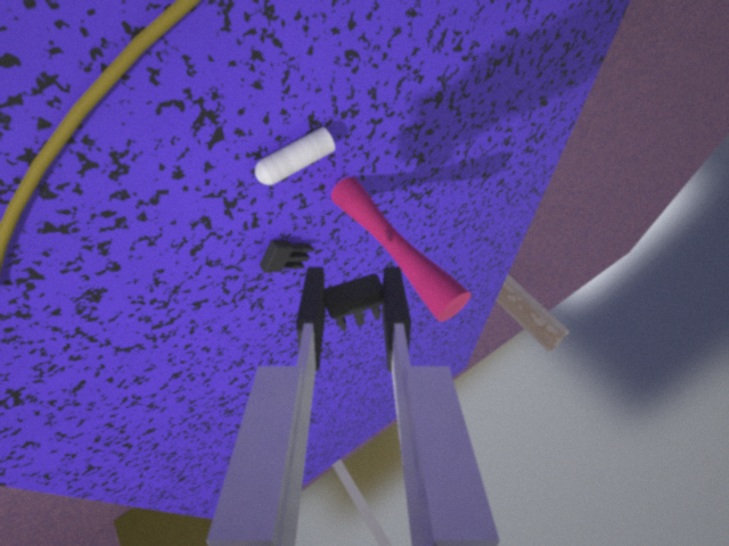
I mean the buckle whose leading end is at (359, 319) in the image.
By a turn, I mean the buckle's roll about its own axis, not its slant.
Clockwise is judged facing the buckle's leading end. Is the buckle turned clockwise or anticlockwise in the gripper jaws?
Clockwise

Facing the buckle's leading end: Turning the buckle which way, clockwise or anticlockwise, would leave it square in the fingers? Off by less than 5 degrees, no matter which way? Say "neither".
Anticlockwise

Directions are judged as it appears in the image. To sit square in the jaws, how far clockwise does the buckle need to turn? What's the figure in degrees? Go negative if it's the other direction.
17

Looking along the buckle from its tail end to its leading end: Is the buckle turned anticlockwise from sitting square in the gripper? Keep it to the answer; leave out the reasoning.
Yes
